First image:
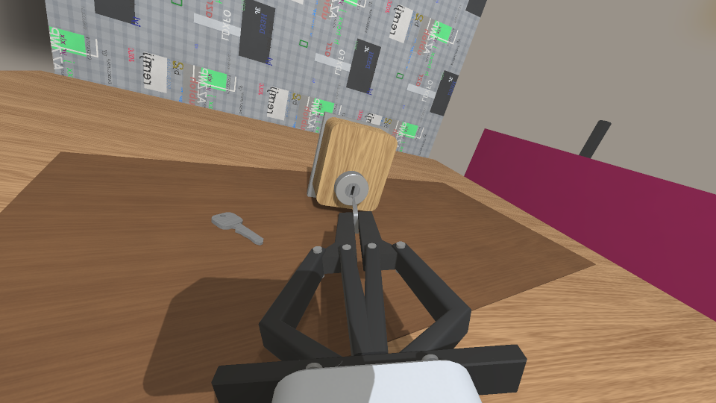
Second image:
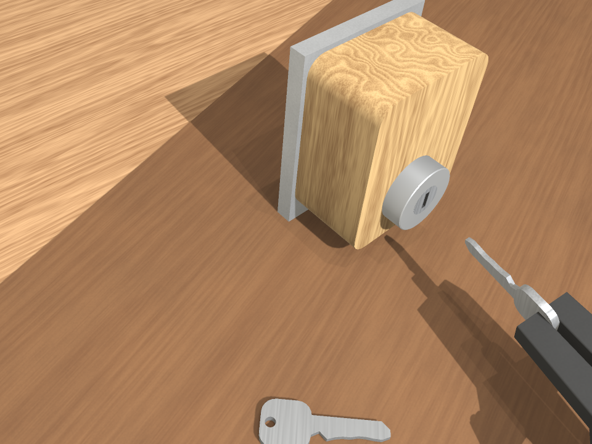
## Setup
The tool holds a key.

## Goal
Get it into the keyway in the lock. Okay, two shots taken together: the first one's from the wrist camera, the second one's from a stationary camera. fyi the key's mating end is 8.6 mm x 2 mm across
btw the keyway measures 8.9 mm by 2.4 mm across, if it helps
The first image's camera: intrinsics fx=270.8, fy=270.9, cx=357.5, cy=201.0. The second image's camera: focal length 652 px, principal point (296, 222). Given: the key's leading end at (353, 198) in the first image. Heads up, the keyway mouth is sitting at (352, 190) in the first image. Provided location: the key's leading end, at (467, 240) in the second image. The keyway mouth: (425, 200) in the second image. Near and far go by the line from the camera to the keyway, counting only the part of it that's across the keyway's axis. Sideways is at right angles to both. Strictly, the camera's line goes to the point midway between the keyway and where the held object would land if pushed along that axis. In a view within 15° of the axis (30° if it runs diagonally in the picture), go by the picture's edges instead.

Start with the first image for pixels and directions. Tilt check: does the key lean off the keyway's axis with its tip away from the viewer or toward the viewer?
Away

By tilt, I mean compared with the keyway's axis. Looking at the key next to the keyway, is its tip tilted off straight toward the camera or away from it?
Its tip is tilted off away from the camera.

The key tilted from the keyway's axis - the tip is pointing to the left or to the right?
Right

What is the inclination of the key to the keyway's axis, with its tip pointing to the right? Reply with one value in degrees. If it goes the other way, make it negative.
9

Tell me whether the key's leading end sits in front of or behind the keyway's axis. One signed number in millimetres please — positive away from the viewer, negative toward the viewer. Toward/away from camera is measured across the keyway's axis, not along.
-7

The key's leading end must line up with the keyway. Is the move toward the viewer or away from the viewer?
Away

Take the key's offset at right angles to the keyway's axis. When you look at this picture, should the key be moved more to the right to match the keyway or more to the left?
right

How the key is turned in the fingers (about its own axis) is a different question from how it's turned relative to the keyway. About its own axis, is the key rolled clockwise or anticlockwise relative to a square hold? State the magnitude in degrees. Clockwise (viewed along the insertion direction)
Hard to tell from this view: probably between 23° clockwise and 6° anticlockwise. A closer look or another angle would help.

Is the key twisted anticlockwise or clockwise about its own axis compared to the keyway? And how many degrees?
Hard to tell from this view: somewhere between 8° clockwise and 21° anticlockwise. A closer look or another angle would help.
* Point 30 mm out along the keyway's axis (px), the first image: (361, 204)
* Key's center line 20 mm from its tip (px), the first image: (354, 208)
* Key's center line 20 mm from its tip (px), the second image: (502, 276)
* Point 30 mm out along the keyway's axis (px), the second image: (483, 243)
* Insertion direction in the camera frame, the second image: [-0.67, -0.58, 0.46]
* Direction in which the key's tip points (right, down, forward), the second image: [-0.51, -0.67, 0.54]
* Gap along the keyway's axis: 26 mm
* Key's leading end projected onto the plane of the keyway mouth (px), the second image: (416, 202)
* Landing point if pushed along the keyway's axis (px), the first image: (346, 186)
